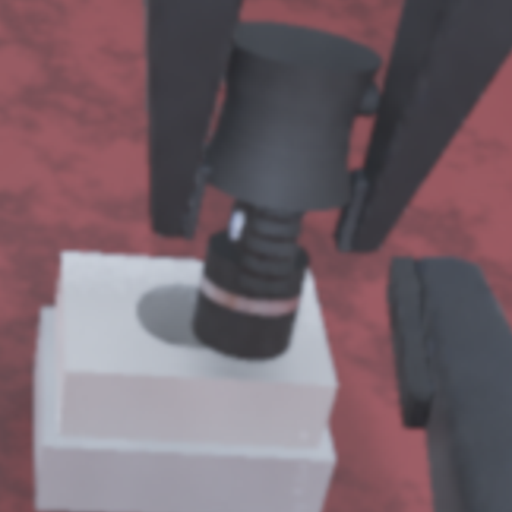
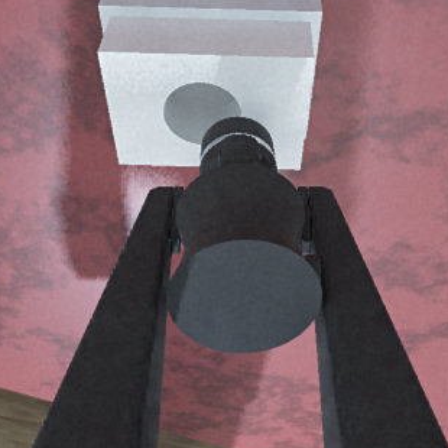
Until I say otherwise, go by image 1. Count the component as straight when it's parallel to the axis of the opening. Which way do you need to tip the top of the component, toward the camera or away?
toward
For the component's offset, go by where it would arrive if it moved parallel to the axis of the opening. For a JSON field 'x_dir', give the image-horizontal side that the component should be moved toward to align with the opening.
left
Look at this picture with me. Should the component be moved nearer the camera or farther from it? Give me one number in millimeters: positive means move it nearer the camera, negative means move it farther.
-7 mm
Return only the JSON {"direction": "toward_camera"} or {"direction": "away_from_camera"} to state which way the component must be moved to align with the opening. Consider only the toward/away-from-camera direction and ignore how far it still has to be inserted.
{"direction": "away_from_camera"}
